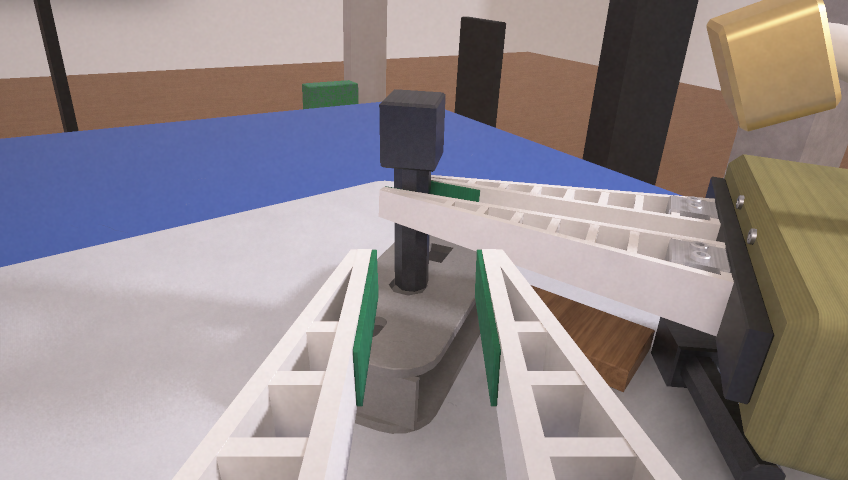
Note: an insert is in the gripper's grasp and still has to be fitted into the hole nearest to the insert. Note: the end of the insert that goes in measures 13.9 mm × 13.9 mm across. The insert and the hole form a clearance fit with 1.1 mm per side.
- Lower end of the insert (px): (411, 283)
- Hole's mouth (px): (408, 285)
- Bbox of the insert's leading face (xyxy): [395, 274, 427, 292]
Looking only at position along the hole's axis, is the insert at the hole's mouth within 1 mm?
Yes
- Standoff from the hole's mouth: 0.5 mm
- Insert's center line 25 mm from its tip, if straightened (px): (413, 232)
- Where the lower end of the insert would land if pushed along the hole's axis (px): (411, 284)
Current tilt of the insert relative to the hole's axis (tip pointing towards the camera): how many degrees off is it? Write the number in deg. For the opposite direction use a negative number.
-2.4
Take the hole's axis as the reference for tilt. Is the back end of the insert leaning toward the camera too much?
Yes
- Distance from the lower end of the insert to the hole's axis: 1.8 mm
